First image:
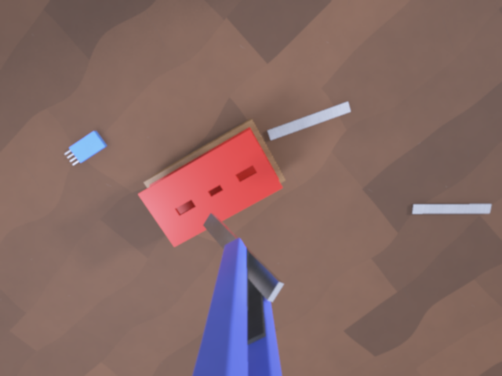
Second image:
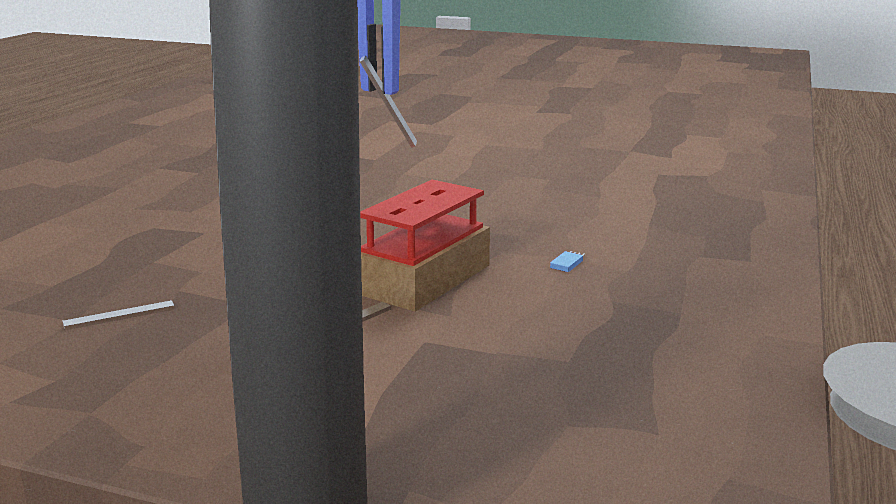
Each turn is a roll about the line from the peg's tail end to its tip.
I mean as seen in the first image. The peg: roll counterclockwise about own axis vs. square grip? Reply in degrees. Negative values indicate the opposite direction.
29

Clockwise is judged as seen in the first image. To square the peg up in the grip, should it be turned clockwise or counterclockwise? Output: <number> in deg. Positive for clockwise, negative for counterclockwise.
29

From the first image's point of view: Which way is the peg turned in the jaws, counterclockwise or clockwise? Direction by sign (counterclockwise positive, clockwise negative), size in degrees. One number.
29

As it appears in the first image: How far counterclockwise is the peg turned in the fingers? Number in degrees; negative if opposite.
29
